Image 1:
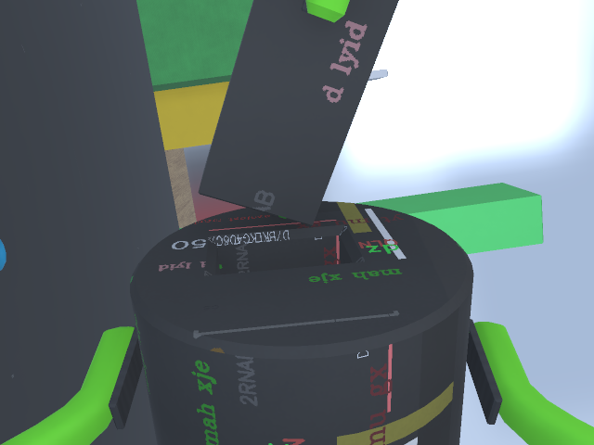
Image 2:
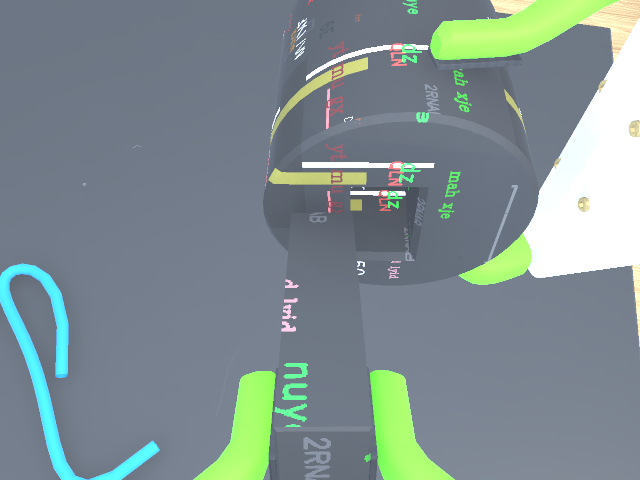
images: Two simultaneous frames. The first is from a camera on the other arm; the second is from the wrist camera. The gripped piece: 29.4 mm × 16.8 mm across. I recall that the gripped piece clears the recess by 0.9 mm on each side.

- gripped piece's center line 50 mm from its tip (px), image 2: (322, 387)
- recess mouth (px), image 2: (382, 227)

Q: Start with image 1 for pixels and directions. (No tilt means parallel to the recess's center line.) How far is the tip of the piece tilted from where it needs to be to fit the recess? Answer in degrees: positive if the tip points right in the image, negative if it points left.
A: -22°

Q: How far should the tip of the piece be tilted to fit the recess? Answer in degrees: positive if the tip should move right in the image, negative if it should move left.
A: +22°
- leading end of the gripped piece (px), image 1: (255, 199)
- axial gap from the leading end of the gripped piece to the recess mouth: 6.8 mm
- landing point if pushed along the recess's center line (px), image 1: (257, 223)
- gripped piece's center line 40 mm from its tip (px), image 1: (306, 47)

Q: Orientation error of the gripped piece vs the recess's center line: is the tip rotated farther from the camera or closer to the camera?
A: farther

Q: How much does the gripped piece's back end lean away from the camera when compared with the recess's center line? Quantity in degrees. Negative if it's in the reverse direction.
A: -2

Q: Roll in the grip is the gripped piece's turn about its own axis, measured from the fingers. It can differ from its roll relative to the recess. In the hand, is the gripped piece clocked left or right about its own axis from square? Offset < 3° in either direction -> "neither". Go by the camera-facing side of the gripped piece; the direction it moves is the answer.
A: neither
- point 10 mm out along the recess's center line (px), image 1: (279, 208)
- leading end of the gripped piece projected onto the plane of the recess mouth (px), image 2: (322, 236)
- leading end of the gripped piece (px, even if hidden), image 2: (322, 255)
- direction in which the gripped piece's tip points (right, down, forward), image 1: [-0.33, 0.88, 0.35]

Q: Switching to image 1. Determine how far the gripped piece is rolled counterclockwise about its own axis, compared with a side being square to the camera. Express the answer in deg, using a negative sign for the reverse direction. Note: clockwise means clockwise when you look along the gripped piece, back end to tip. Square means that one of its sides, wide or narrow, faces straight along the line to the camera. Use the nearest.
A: 7

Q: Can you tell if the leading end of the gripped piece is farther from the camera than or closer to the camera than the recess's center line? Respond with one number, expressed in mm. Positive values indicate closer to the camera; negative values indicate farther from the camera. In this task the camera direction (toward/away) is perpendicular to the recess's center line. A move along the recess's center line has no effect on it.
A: -17.1

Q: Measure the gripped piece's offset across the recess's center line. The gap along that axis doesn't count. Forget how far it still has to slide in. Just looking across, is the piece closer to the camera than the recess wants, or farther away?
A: farther away
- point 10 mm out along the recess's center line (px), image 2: (383, 255)

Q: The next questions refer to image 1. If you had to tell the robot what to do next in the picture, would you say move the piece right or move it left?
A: I'd say move it right.

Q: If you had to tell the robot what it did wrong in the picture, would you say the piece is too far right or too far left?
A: I'd say it's too far left.
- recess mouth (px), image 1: (281, 247)

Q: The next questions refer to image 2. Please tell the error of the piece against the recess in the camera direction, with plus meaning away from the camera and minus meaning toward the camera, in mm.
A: +4.8 mm

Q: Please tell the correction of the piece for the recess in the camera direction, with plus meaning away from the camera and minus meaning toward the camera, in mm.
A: -4.8 mm

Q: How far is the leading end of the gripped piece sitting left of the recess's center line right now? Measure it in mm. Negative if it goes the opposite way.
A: 17.3
